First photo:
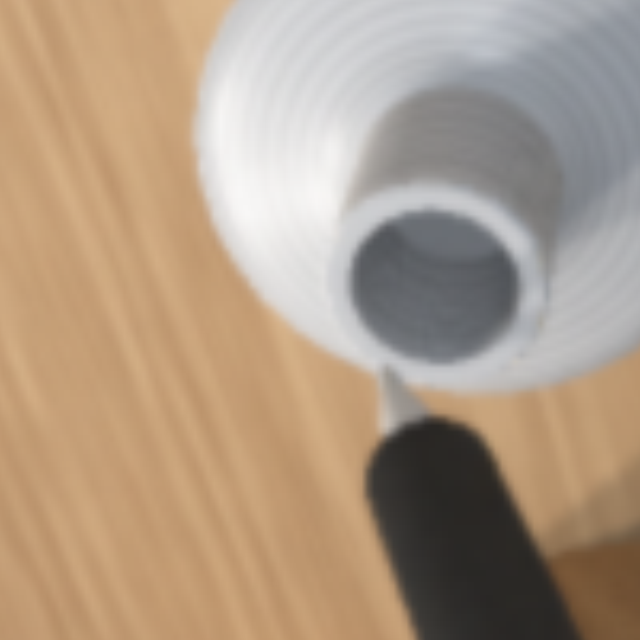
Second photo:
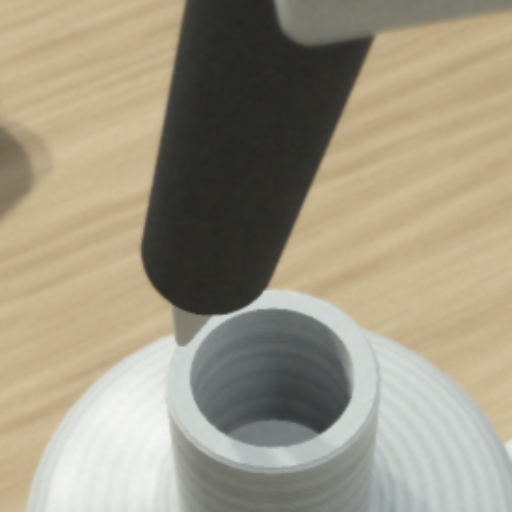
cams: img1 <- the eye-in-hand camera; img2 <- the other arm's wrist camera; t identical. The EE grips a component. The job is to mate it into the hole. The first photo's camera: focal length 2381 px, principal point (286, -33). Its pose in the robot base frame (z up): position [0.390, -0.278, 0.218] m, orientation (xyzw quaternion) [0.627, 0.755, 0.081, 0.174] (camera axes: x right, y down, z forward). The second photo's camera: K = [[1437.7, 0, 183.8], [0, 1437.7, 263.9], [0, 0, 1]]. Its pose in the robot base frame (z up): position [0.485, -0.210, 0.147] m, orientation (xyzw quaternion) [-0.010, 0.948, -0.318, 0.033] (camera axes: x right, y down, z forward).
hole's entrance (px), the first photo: (434, 287)
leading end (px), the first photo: (386, 372)
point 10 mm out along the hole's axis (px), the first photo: (421, 345)
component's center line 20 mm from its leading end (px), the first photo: (429, 475)
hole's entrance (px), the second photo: (272, 375)
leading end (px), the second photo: (182, 339)
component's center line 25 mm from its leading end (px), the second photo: (215, 229)
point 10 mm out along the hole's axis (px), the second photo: (271, 310)
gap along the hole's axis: 2 mm
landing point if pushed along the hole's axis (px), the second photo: (183, 350)
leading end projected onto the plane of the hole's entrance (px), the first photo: (388, 362)
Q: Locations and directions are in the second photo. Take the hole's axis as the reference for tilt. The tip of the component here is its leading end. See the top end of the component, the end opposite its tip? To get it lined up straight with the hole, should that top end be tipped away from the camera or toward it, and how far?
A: Away from the camera, 15.8 degrees.
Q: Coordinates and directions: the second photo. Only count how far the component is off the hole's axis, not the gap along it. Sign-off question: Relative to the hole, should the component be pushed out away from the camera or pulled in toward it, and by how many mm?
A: In toward the camera, 3 mm
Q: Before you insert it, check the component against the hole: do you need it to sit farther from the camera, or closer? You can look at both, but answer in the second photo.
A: Closer
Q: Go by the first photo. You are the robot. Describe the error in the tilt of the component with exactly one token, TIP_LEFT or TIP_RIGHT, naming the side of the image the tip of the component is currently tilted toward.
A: TIP_LEFT
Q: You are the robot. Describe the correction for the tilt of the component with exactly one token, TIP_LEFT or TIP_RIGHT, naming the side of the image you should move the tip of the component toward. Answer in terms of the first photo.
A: TIP_RIGHT
